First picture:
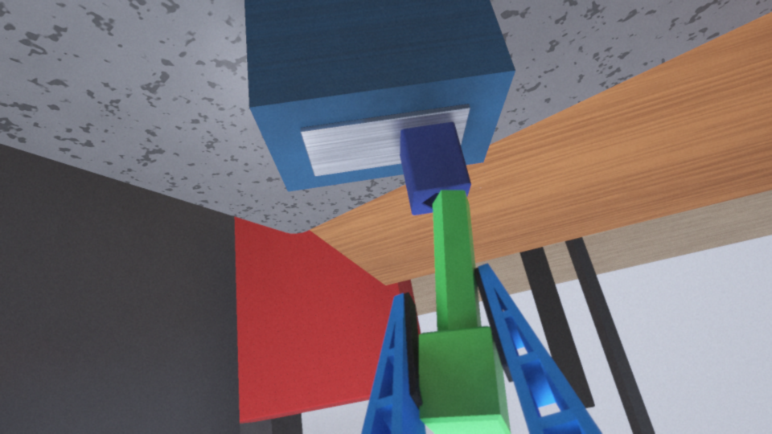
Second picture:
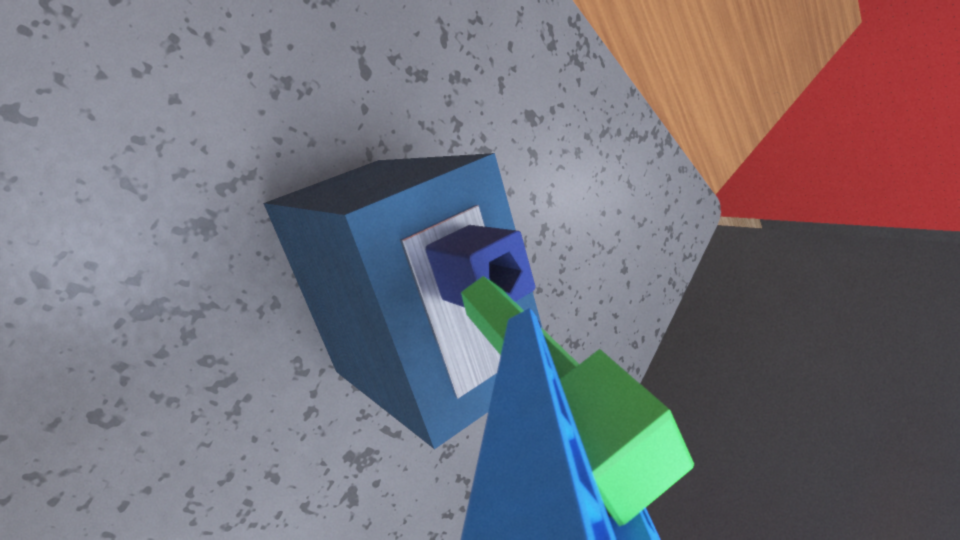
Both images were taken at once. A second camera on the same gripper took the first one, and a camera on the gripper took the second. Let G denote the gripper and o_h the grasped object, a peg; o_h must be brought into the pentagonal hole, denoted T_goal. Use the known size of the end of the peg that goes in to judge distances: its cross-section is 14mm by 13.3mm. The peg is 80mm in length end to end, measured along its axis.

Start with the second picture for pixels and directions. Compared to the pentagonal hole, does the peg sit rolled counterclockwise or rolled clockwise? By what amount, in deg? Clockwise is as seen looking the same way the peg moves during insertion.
18° counterclockwise
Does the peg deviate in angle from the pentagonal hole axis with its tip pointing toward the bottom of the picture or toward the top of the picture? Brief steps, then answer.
Tip at (480, 296)
50 mm back along its center line: (564, 386)
If it were straight, that would be at (597, 332)
The difference has a component of 60.7 px toward the bottom of the picture
At about 4.11 px/mm, that's 60.7 / 4.11 = 14.8 mm
Its tail end leans asin(14.8 / 50) = 17° that way, so its tip points toward the top of the picture
Answer: up
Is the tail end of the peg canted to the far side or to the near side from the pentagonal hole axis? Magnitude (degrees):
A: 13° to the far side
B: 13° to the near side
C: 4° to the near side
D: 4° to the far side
C
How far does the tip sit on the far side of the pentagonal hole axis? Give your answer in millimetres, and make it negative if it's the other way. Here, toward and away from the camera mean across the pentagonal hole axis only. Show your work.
The second picture: tip at (480, 296), pentagonal hole at (504, 273)
The first picture: tip at (451, 200), pentagonal hole at (440, 200)
Let g be the gap along the axis, d the offset away from the second picture's camera, and s the offset downward in the second picture
s ≈ 9.5 mm
In the second picture it looks -5.8 mm out along the axis: 0.62 g + 0.78 d - 0.03 s = -5.8
In the first picture it looks 1.0 mm out along the axis: 0.91 g + 0.28 d - 0.32 s = 1.0
Solving: g = 8.8 mm, d = -14.0 mm
Answer: -14.0
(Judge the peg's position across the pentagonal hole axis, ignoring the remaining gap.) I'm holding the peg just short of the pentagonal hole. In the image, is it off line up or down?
down
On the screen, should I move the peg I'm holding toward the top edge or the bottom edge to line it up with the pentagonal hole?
top
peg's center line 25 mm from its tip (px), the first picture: (455, 256)
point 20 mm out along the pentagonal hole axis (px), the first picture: (451, 244)
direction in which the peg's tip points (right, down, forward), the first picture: [0.04, -0.79, 0.62]
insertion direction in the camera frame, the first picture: [-0.16, -0.90, 0.41]
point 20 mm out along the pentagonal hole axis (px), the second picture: (543, 282)
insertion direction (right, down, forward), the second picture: [-0.57, -0.13, 0.81]
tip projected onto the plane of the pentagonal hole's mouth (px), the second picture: (465, 292)
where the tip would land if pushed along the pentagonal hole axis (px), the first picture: (446, 180)
